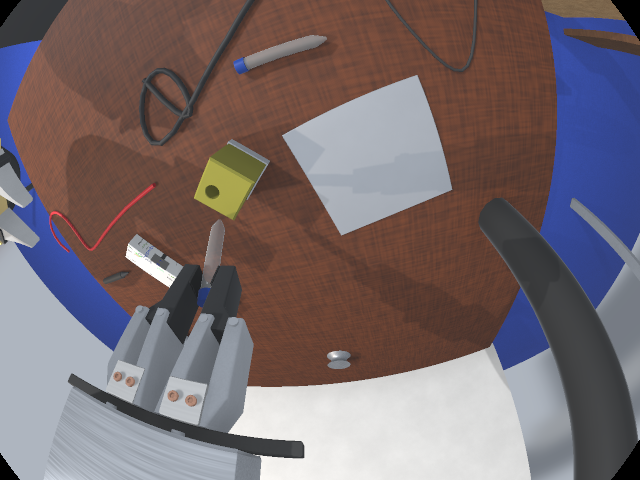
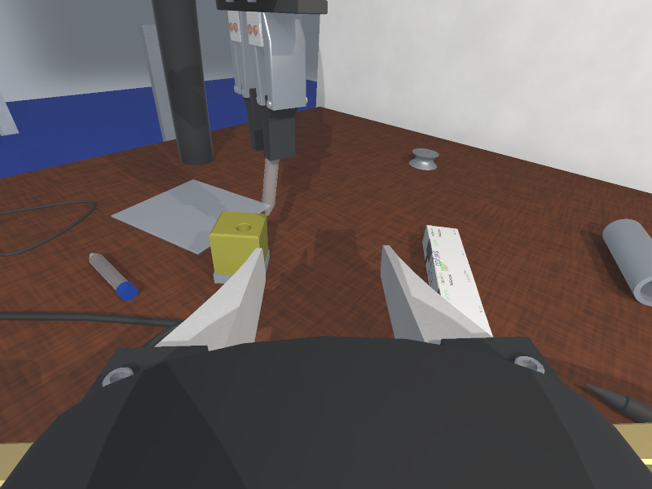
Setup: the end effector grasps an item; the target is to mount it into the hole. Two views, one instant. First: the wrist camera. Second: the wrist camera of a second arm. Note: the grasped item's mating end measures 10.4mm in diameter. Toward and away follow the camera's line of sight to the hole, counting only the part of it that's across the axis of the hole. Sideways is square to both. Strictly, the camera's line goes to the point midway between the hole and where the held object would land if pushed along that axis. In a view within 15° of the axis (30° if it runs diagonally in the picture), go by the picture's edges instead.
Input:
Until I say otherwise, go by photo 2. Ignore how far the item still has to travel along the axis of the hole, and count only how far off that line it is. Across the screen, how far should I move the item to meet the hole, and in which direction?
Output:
19 mm to the left
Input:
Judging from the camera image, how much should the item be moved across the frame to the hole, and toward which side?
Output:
19 mm toward the left
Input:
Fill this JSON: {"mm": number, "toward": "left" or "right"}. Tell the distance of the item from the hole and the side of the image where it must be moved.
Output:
{"mm": 19, "toward": "left"}
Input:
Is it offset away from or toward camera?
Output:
Away
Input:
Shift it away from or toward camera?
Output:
Toward
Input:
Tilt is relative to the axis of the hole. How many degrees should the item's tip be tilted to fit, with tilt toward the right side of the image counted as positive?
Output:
8°
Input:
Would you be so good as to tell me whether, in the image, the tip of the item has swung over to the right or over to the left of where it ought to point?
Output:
It has swung 8° over to the left.
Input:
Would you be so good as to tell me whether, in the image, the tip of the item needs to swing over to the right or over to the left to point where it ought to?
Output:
It needs to swing 8° over to the right.
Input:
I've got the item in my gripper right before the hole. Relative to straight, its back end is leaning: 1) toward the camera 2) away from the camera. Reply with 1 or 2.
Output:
2
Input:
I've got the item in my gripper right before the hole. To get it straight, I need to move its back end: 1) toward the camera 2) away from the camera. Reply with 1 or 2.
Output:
1
